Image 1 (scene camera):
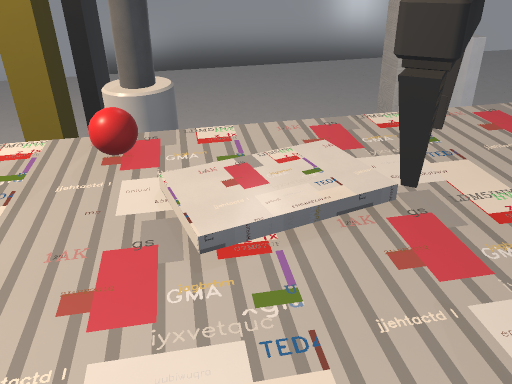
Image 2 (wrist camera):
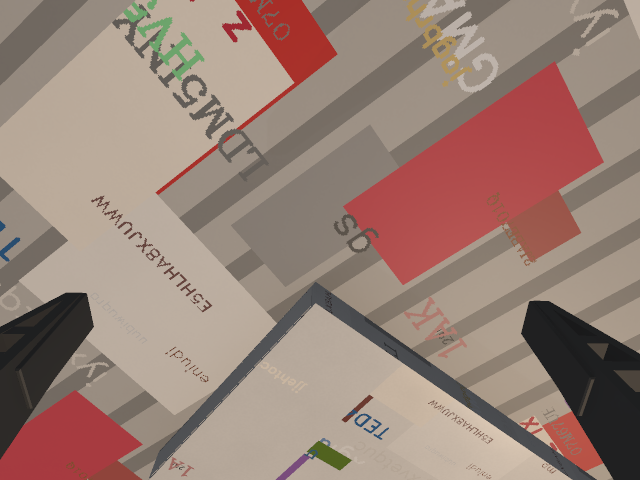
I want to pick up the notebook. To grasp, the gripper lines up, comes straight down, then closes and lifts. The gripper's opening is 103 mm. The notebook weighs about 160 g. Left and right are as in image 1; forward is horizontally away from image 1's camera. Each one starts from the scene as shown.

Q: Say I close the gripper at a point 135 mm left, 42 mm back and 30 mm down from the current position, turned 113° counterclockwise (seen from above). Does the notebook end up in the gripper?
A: No.

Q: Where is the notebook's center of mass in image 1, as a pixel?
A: [274, 186]

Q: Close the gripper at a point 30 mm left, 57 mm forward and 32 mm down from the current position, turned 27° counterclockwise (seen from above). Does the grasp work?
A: No.
